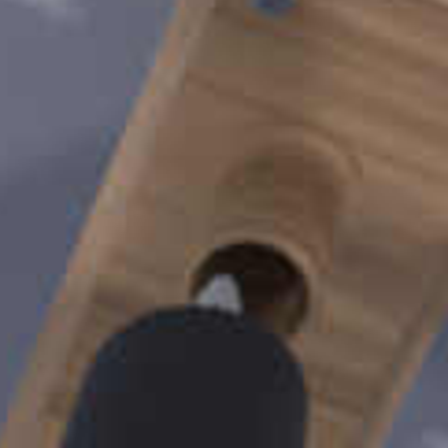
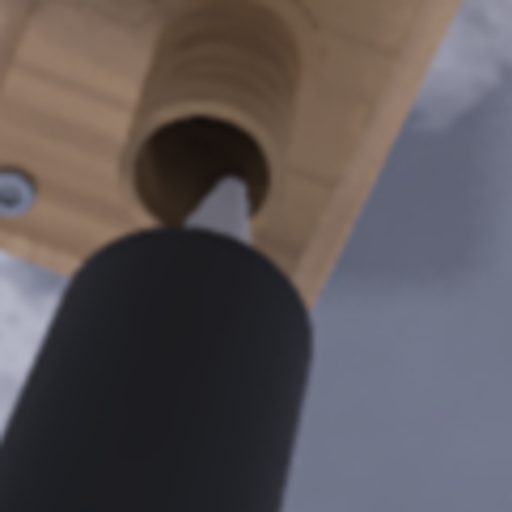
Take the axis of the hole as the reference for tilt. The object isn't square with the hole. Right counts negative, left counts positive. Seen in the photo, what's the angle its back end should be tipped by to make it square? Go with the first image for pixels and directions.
3.2°
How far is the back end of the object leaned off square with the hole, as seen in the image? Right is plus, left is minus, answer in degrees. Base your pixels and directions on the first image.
3.2°
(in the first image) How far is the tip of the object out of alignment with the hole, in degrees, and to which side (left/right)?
3.2 degrees, left
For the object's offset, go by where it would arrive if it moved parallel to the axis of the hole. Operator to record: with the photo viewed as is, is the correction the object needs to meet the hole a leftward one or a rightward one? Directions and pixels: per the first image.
Rightward
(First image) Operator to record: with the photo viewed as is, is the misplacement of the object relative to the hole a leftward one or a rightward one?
Leftward
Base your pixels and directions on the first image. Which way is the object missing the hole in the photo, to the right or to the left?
It's missing it to the left.
